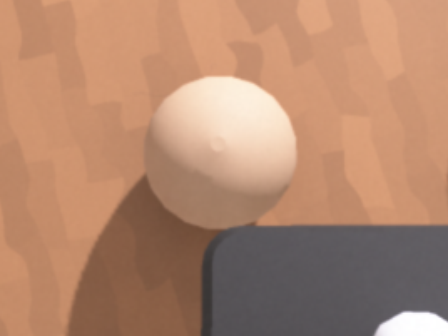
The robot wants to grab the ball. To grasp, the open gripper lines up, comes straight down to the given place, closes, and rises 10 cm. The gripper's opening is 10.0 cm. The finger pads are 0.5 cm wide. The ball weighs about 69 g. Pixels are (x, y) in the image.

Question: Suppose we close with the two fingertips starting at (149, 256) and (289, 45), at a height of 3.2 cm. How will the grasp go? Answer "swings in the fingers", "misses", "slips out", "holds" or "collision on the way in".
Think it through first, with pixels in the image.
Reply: Way in: clear.
The fingers overlap it by 2.9 cm from their tips.
Width at the pads: 5.9 cm
Once gripped, the pads press on it about 10° from head-on.
Weight: about 69 g
Center of mass: (220, 152), 0.0 cm horizontally from the middle of where it's gripped
The pads can hold that.
Answer: holds
